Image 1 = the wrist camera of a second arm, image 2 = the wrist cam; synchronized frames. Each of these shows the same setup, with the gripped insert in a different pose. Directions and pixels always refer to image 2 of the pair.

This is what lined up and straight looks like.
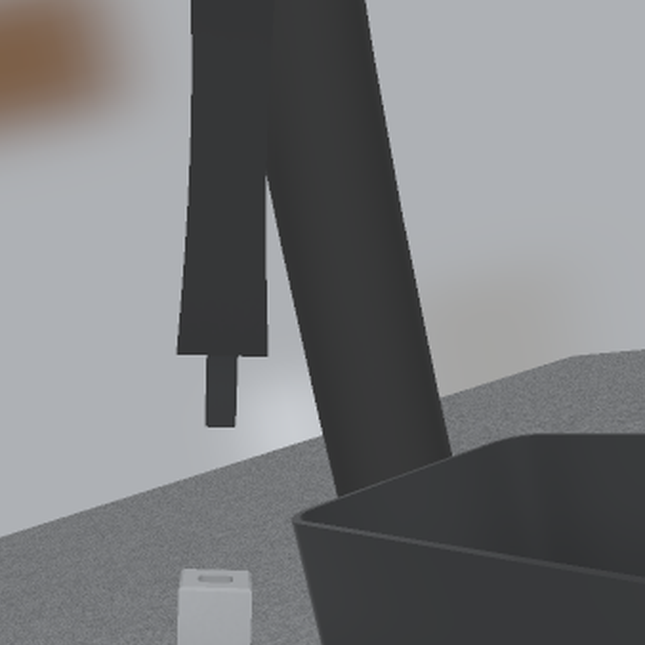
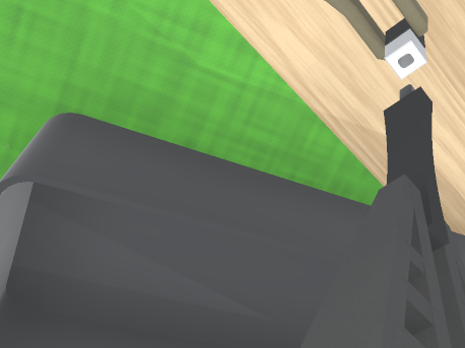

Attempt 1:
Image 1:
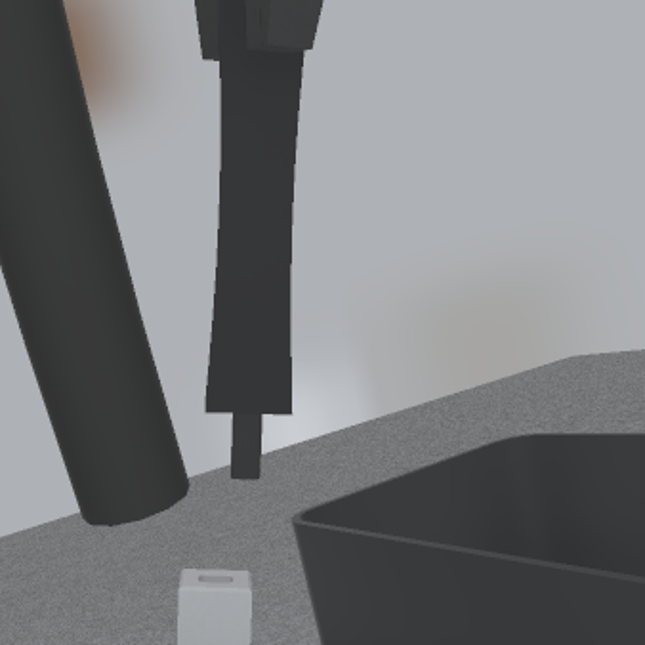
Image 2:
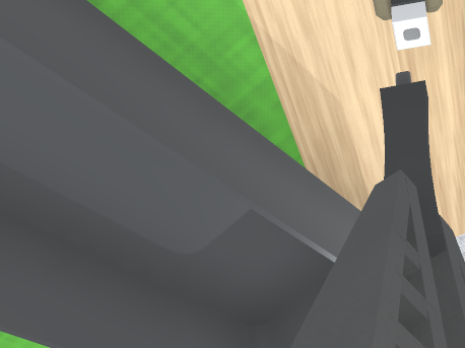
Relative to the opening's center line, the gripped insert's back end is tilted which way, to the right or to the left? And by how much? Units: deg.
0 degrees
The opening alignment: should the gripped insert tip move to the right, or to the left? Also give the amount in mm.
right, 3.1 mm
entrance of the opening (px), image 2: (411, 34)

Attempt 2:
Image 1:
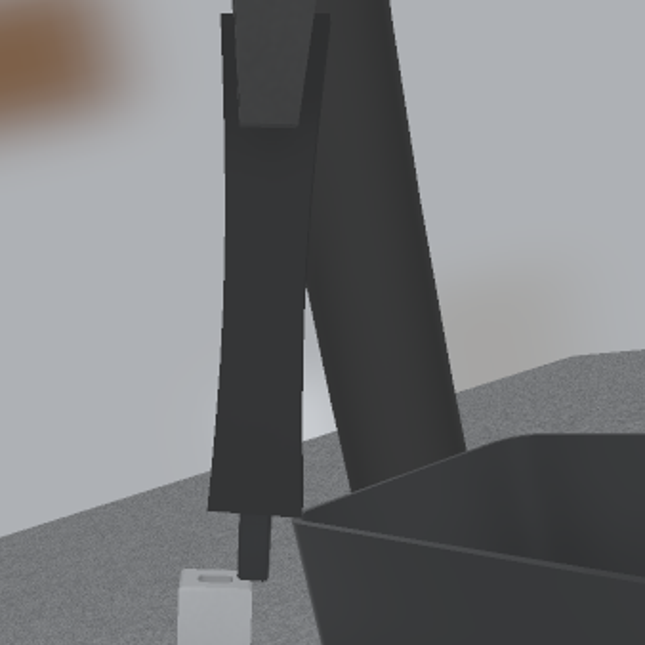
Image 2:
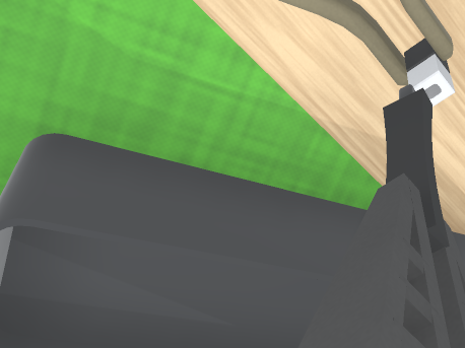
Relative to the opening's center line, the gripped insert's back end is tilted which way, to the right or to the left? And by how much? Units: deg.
left, 2 degrees
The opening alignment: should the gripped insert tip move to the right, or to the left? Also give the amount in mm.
right, 6.5 mm
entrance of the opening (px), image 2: (432, 91)

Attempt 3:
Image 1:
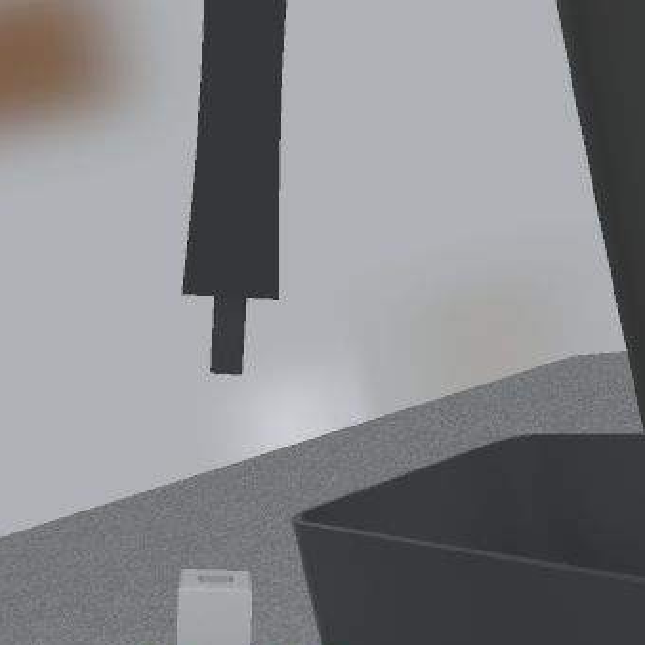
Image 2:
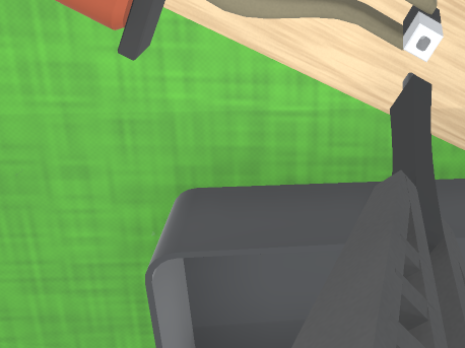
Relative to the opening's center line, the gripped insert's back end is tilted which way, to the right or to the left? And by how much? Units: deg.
0 degrees
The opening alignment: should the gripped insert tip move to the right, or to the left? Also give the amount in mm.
right, 4.1 mm
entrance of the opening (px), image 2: (423, 43)
